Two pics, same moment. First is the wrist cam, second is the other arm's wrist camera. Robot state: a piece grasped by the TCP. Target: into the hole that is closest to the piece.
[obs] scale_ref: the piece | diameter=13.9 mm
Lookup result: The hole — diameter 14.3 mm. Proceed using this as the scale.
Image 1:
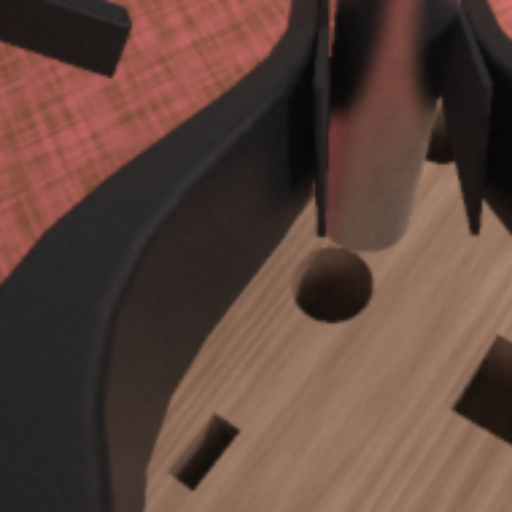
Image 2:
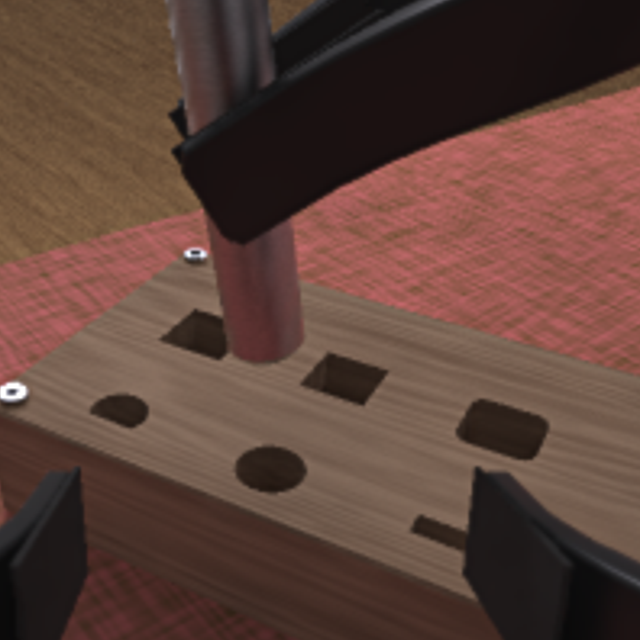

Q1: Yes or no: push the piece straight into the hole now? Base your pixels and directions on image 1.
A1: No. Swing the piece's tail end 4° left and 9° to the near side, pivoting on its bottom. Move the piece 4.8 mm left and 1.1 mm to the near side. Then slide it straight in.
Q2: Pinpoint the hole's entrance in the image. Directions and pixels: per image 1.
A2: (332, 284)
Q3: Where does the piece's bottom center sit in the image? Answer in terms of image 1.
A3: (362, 220)
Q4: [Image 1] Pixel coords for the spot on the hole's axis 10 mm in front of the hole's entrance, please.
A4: (331, 262)
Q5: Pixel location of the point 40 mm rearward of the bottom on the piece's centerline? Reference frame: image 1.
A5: (394, 23)
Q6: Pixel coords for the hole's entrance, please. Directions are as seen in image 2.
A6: (270, 468)
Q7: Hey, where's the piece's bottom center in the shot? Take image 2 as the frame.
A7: (267, 350)
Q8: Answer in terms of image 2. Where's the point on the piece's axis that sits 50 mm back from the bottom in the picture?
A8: (222, 35)
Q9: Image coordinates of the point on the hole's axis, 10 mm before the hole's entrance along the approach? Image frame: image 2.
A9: (273, 429)
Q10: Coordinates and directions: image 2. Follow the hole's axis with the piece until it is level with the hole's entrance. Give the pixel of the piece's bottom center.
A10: (262, 453)
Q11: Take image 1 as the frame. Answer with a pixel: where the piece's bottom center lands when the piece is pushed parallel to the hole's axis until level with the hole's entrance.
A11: (360, 278)
